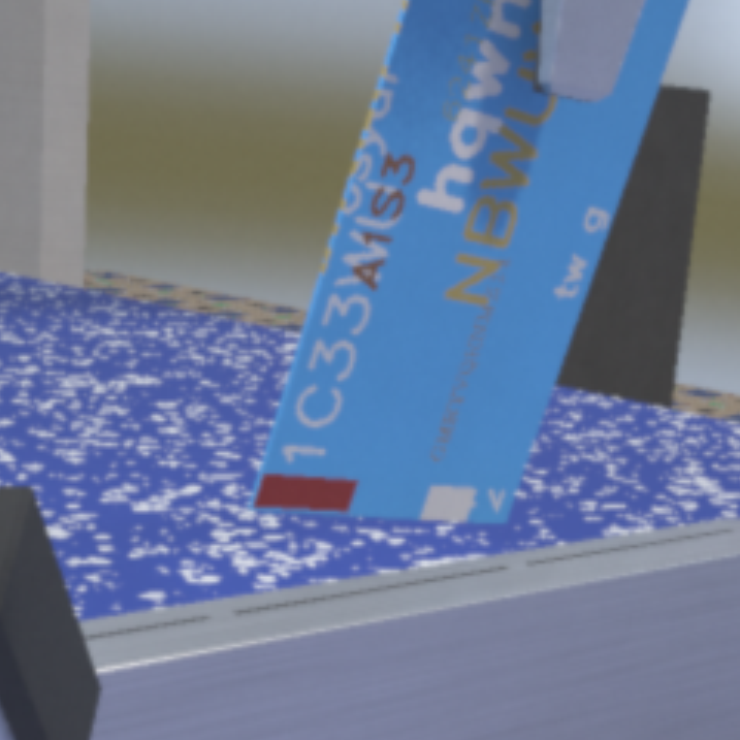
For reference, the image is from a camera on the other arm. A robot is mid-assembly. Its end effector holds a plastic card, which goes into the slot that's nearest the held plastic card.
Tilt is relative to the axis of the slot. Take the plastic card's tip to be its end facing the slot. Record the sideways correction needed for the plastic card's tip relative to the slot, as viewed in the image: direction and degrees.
Right, 13.4°

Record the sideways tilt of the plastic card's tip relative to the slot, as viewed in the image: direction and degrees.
Left, 13.4°

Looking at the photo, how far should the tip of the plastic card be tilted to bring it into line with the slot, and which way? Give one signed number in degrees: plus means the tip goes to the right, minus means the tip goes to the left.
13.4°
